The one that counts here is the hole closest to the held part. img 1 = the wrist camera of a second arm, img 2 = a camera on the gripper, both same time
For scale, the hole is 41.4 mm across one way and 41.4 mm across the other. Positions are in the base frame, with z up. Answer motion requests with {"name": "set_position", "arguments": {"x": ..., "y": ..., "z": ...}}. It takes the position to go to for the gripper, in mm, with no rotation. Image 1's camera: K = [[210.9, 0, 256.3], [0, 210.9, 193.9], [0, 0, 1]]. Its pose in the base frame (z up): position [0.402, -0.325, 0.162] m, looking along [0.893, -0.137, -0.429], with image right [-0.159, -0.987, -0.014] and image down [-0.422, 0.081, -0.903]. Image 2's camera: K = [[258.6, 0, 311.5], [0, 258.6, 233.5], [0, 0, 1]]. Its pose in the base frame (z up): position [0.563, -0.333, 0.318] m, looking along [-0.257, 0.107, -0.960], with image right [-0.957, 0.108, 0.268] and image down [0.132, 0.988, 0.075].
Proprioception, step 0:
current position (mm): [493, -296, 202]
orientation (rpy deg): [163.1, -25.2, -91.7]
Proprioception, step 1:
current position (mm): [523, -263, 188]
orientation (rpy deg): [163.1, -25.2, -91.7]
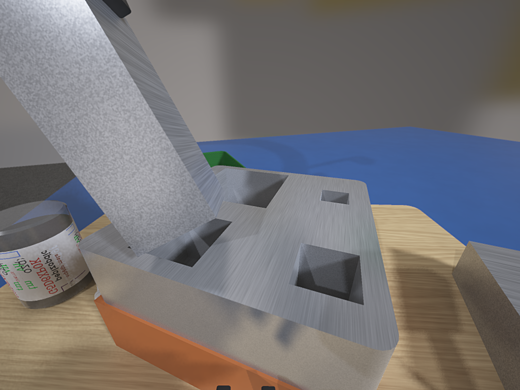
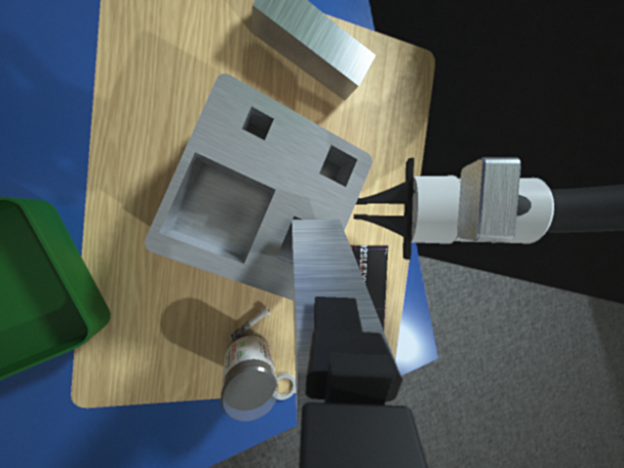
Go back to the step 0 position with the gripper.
{"name": "set_position", "arguments": {"x": 493, "y": -296, "z": 202}}
